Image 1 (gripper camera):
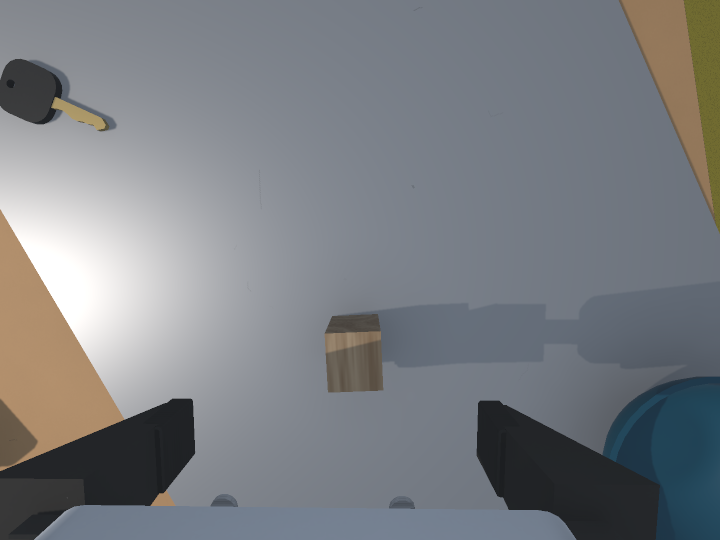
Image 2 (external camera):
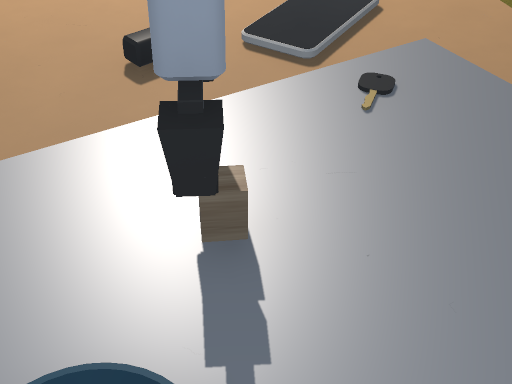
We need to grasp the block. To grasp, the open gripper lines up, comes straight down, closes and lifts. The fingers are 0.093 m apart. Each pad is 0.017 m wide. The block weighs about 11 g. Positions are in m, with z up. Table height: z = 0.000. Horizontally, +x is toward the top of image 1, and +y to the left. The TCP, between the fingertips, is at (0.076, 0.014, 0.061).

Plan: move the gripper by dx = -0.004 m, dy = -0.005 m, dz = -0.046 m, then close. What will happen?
It's held firmly, and lifts cleanly.
